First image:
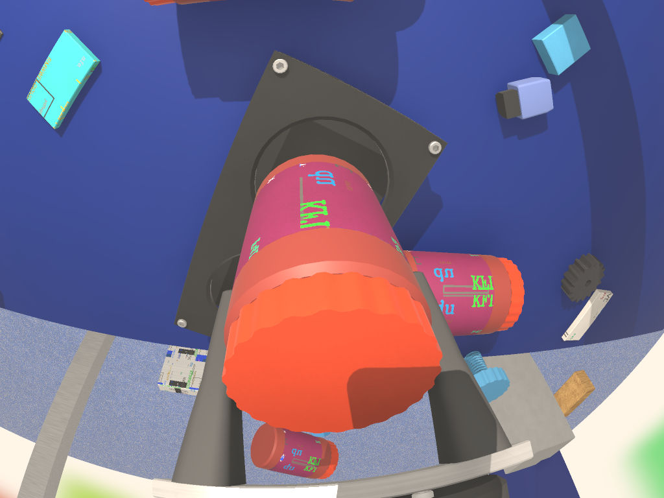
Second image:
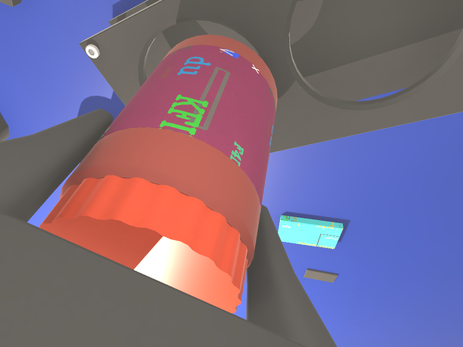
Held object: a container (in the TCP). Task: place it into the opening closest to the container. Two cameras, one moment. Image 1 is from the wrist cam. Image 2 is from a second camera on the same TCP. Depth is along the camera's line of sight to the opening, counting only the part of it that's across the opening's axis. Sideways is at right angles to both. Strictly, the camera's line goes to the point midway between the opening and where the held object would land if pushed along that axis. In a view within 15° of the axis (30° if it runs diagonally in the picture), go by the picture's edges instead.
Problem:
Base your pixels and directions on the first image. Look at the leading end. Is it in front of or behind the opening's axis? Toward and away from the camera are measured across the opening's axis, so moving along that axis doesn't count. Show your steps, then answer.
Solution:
The first image: leading end at (315, 211), opening at (323, 188)
The second image: leading end at (217, 95), opening at (204, 91)
Let g be the gap along the axis, d the offset away from the first image's camera, and s the offset to the right in the first image
s ≈ -5.4 mm
In the first image it looks 10.6 mm out along the axis: 0.39 g + 0.92 d + 0.04 s = 10.6
In the second image it looks -1.1 mm out along the axis: 0.55 g - 0.83 d - 0.09 s = -1.1
Solving: g = 9.1 mm, d = 7.9 mm
Final answer: Behind
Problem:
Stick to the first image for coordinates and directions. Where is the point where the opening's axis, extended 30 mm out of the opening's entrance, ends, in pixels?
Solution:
(327, 216)
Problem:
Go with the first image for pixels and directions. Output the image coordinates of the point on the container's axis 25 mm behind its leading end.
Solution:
(317, 238)
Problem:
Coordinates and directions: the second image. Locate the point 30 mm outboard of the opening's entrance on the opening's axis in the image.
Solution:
(188, 124)
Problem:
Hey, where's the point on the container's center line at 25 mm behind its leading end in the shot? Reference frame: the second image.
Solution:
(204, 125)
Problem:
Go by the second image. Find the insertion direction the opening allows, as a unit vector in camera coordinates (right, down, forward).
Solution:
[0.19, -0.70, 0.68]
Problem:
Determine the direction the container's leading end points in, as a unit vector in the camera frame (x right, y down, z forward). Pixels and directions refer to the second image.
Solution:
[0.19, -0.70, 0.69]
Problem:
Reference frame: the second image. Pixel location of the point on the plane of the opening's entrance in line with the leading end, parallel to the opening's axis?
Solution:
(221, 86)
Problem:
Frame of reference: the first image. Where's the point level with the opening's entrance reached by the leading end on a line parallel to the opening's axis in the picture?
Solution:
(314, 203)
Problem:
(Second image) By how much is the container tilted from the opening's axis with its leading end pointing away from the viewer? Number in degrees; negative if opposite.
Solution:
0
